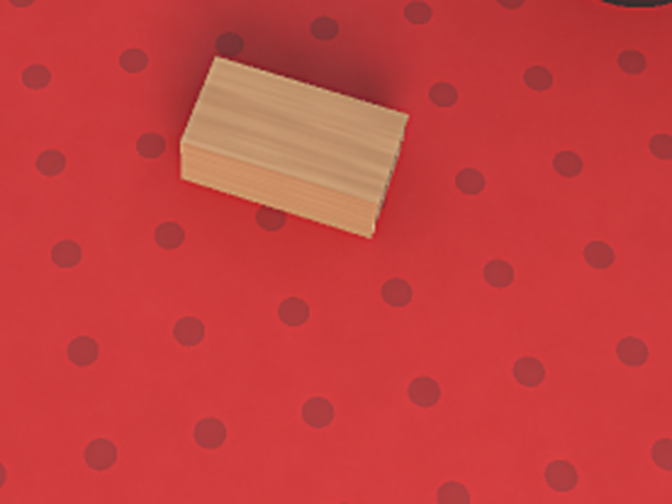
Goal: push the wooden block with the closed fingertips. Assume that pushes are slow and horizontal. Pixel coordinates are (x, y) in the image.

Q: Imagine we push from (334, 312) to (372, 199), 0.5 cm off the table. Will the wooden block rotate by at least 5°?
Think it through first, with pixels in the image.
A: In the image, it goes mostly up.
The center of mass is at (293, 147). Projected to the push's height, it's at (292, 155).
The push's line passes right of the center of mass.
Pushing up, right of the center of mass, turns it counterclockwise.
Answer: Yes
